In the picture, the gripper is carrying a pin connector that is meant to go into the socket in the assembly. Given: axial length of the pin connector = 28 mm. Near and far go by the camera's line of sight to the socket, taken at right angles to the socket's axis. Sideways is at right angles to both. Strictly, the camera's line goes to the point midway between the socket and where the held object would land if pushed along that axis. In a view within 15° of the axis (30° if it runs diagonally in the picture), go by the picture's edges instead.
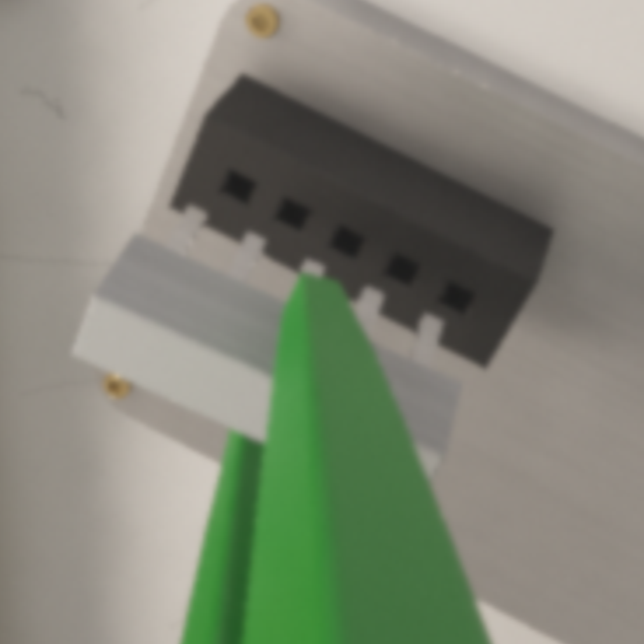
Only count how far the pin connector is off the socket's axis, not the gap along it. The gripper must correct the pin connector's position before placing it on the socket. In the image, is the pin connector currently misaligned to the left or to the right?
To the left

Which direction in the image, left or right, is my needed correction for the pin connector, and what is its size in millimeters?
Right, 2.1 mm

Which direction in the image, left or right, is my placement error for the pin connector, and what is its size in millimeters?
Left, 2.1 mm

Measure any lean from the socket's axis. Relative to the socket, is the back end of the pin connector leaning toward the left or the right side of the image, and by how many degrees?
Toward the right side, 4 degrees
